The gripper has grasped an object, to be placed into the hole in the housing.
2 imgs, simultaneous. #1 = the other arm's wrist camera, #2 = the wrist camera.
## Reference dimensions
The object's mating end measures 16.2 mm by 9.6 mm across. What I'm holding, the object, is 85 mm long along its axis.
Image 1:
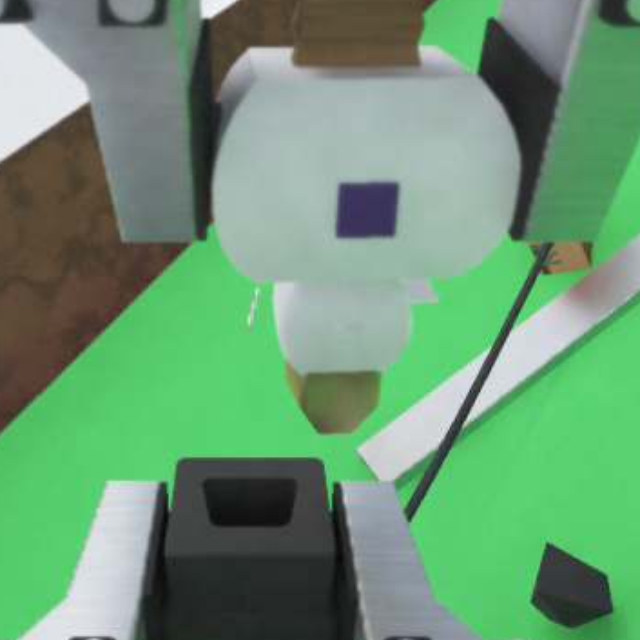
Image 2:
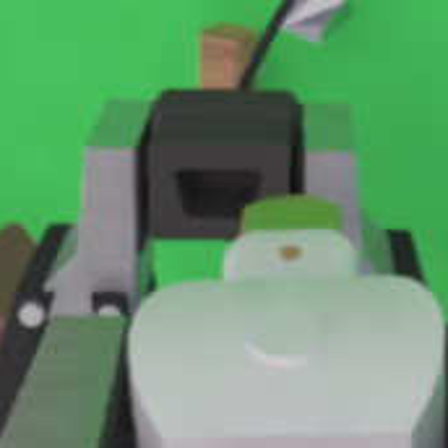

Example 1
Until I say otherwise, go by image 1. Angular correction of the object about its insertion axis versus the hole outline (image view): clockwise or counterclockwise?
clockwise
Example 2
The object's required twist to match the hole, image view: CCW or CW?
CW
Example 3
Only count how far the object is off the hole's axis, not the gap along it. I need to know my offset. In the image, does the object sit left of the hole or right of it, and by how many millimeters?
Right of it, 13.6 mm
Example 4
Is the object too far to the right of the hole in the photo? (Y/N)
Y
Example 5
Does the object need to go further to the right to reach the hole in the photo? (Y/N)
N
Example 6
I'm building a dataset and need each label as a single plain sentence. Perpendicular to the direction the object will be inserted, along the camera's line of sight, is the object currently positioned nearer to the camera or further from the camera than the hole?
It is positioned further from the camera.
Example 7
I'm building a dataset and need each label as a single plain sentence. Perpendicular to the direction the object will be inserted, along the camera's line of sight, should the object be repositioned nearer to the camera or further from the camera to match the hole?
It should be repositioned nearer to the camera.
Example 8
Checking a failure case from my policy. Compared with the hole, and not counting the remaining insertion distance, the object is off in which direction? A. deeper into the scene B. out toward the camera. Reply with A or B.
A
